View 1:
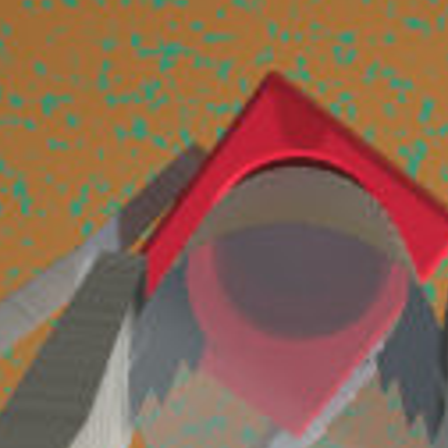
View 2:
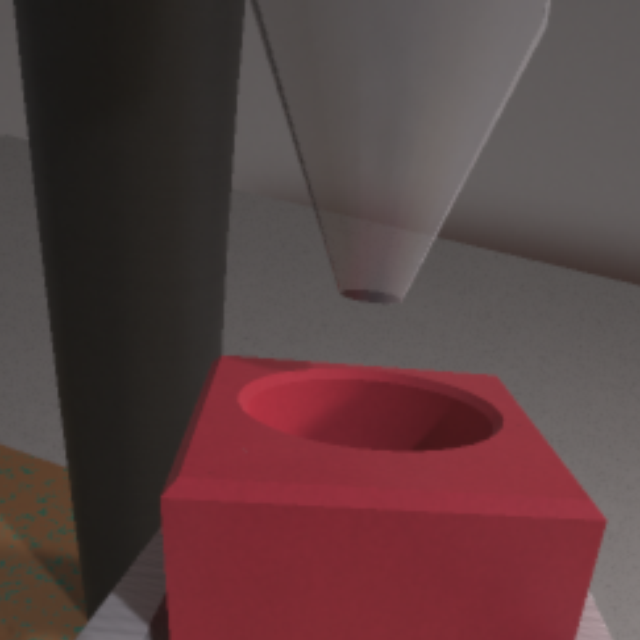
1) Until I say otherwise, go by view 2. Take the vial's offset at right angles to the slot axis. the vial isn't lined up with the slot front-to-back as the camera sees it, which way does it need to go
forward, toward the camera
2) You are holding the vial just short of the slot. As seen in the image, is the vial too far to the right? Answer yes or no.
No
